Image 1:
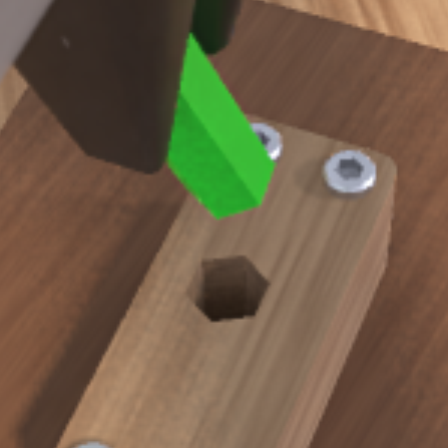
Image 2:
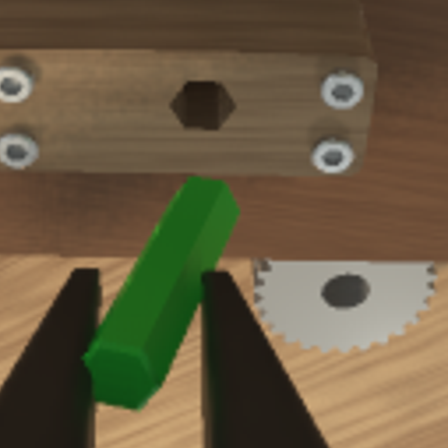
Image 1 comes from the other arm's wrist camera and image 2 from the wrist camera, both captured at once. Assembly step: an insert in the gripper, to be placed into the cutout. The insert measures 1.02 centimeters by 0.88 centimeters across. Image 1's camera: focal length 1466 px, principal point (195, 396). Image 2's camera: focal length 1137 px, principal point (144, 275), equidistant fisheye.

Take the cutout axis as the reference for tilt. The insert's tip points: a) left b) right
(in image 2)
b
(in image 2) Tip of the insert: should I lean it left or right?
Left.
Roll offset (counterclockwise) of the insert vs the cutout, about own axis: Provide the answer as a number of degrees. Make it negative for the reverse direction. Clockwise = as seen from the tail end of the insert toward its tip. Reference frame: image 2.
0
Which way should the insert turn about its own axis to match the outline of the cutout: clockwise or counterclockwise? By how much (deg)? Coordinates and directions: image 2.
0°
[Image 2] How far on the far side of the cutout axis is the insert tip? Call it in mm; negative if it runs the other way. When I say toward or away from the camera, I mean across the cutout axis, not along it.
1
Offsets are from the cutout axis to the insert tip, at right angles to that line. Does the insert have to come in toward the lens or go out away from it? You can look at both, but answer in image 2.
in
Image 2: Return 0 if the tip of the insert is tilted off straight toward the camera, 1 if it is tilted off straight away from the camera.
1
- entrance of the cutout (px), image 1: (227, 288)
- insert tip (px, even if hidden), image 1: (234, 181)
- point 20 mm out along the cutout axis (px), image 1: (222, 188)
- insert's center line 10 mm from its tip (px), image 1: (202, 137)
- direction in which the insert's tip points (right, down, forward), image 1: [0.35, 0.33, 0.88]
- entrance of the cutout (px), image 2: (202, 106)
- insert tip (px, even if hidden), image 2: (206, 204)
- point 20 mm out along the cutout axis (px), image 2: (206, 187)
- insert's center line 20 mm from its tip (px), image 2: (171, 273)
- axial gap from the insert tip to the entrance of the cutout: 22 mm
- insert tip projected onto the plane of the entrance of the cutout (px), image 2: (203, 113)
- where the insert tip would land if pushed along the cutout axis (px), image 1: (238, 291)
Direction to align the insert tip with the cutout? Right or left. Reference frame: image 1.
left
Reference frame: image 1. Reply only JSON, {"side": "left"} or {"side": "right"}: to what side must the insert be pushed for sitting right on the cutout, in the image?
{"side": "left"}
